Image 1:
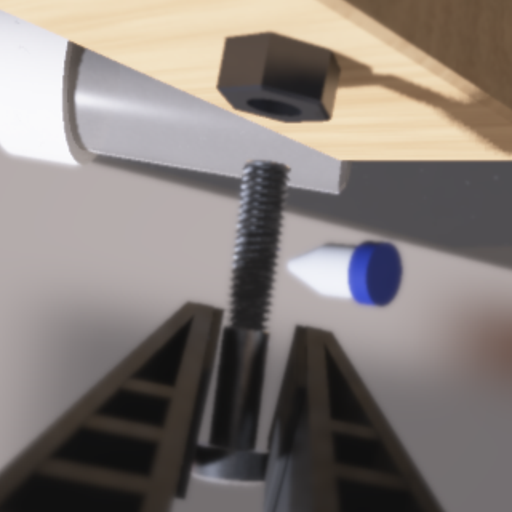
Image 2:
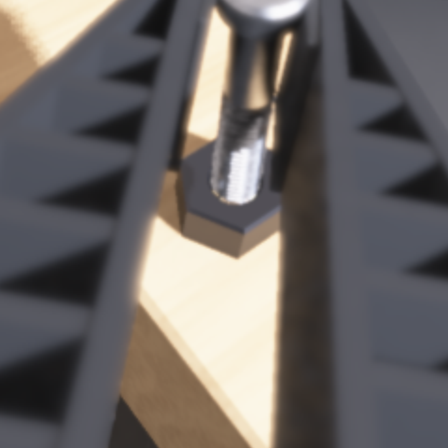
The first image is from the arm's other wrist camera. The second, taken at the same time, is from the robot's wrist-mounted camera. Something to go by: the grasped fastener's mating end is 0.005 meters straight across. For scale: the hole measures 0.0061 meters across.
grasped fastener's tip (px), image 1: (267, 165)
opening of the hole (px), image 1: (274, 107)
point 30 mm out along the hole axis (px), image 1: (223, 384)
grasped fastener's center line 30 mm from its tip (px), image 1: (230, 461)
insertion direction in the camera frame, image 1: [0.18, -0.98, 0.03]
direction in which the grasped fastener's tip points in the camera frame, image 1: [0.12, -0.99, 0.04]
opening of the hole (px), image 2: (235, 179)
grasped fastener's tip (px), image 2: (235, 183)
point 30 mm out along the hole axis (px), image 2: (279, 0)
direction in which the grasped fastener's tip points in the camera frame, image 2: [-0.12, 0.66, 0.74]
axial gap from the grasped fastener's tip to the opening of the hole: 7 mm
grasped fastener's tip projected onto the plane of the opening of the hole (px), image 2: (226, 219)
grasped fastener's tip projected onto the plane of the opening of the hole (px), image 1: (280, 96)

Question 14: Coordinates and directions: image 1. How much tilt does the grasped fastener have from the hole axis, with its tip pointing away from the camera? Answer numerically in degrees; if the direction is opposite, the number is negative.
+1

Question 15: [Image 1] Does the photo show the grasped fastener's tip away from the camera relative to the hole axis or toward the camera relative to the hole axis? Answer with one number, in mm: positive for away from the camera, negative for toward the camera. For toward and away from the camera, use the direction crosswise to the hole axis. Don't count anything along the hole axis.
-5

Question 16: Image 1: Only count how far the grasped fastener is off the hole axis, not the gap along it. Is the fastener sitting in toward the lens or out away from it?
in

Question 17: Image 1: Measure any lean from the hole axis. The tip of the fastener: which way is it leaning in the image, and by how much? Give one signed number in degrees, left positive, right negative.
3°

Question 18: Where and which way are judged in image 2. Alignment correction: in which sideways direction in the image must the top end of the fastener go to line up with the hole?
Right

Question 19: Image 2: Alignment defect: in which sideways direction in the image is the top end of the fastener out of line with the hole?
Left
